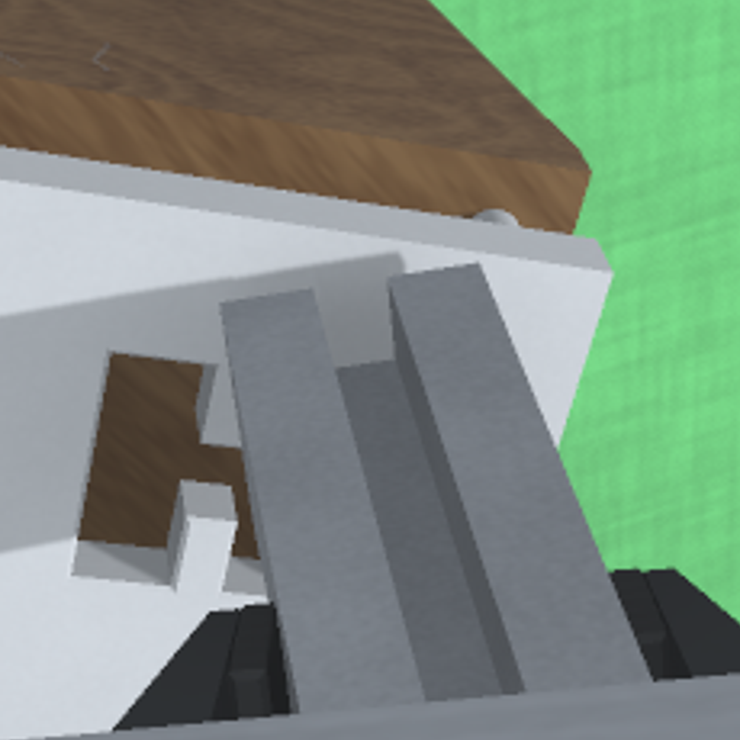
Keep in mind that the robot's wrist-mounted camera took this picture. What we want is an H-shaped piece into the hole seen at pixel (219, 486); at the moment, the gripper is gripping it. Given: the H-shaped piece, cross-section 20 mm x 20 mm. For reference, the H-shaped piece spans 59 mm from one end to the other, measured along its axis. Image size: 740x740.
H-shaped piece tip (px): (360, 389)
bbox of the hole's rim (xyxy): [71, 359, 373, 602]
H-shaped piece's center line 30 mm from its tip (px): (423, 607)
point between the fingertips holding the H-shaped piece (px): (447, 653)
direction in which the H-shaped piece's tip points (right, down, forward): [-0.15, -0.59, 0.79]
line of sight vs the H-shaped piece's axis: 30.8 degrees
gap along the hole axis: 3 mm
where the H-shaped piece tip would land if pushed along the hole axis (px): (355, 370)
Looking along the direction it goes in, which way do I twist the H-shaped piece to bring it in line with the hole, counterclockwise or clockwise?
Twist it 18.6° clockwise.
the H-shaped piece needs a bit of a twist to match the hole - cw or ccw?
cw
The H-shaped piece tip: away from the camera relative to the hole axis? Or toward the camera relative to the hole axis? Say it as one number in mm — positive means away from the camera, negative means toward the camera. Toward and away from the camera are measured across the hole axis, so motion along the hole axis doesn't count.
-8
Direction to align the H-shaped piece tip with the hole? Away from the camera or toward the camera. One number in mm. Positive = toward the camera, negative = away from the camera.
-8
